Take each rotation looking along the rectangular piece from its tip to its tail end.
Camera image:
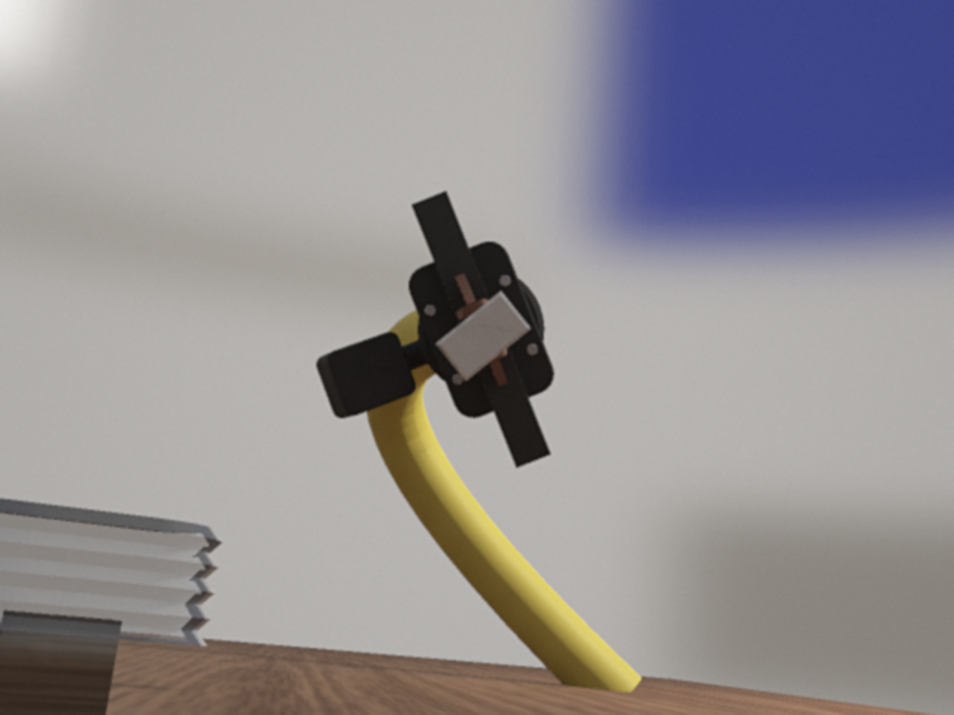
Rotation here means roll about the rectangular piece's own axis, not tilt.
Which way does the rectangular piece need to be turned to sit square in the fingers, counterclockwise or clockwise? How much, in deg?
clockwise, 17.2°
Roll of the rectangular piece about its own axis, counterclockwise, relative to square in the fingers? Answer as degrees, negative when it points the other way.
17.2
